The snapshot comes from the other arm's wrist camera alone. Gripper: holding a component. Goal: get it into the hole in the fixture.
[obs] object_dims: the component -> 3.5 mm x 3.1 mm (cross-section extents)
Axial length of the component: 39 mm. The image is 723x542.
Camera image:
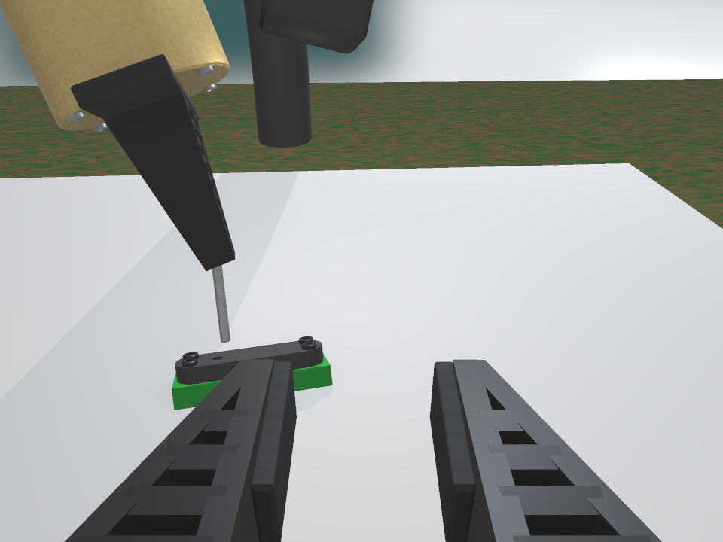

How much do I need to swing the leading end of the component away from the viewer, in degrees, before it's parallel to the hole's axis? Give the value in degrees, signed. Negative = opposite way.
0
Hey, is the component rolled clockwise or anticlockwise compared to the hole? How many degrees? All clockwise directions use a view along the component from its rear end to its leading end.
Can't tell exactly from this view: somewhere between 35 degrees clockwise and 11 degrees anticlockwise. A closer look or another angle would help.
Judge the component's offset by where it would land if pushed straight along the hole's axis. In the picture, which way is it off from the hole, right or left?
right
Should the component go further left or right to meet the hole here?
left
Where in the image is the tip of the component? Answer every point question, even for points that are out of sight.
(225, 341)
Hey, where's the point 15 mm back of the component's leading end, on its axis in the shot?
(220, 301)
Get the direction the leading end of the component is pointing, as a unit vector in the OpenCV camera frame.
[0.08, 0.98, 0.16]
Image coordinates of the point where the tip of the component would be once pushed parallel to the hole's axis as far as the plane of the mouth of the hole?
(227, 358)
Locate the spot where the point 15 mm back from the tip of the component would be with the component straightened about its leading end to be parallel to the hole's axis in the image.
(220, 301)
